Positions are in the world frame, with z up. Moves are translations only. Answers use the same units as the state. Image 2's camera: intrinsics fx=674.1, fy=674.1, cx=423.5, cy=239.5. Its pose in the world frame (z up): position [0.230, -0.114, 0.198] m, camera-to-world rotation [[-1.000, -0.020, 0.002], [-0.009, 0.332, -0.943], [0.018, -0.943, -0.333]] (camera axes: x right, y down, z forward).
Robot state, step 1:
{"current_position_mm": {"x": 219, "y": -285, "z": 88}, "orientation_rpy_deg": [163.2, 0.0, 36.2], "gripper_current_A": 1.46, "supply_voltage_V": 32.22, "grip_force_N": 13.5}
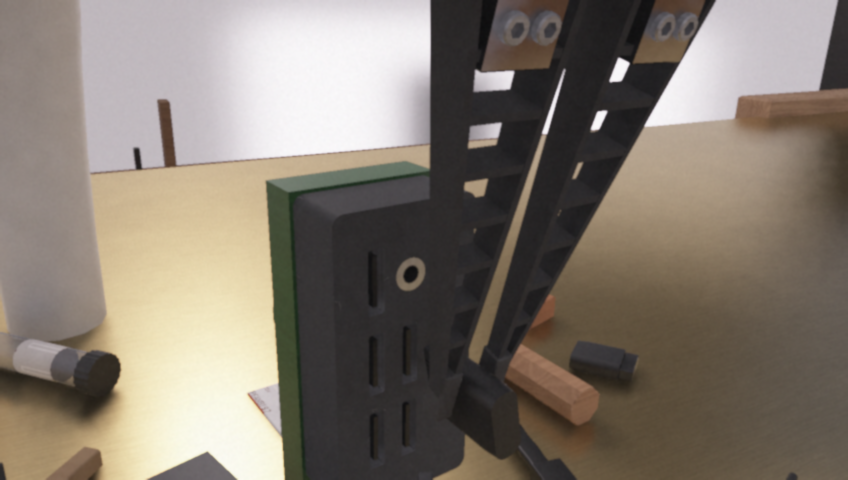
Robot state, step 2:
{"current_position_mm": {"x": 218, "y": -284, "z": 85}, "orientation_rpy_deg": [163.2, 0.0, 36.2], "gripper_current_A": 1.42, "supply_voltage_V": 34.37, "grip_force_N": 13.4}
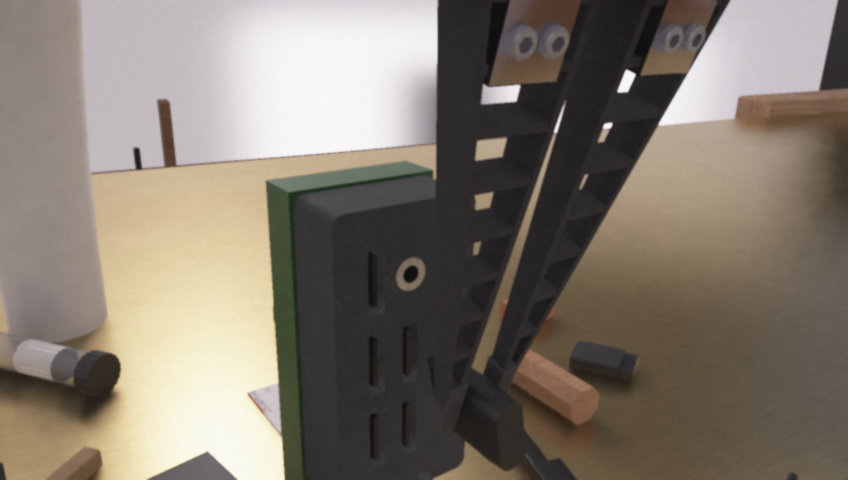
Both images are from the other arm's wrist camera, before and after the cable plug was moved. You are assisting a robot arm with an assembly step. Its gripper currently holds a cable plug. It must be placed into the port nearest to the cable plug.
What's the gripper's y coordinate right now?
-284 mm
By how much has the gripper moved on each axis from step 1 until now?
{"x": -1, "y": 1, "z": -3}
